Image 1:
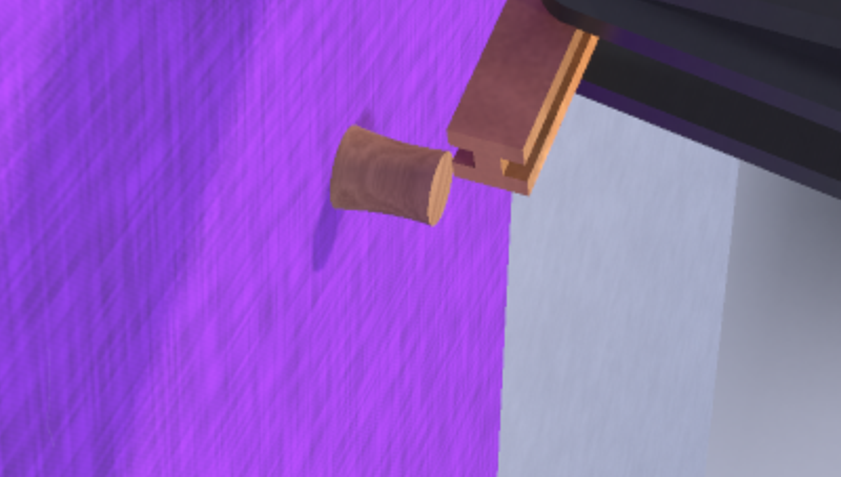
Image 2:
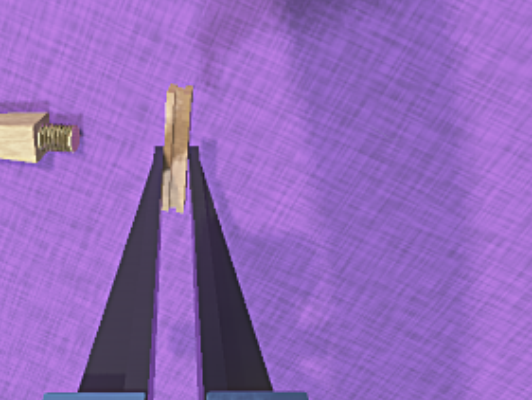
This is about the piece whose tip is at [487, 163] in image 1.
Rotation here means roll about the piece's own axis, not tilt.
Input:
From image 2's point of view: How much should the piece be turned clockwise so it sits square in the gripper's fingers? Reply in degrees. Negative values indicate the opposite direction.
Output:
-8
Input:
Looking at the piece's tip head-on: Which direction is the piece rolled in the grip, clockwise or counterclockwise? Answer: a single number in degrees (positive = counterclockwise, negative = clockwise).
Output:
8
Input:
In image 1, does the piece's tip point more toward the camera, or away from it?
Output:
toward
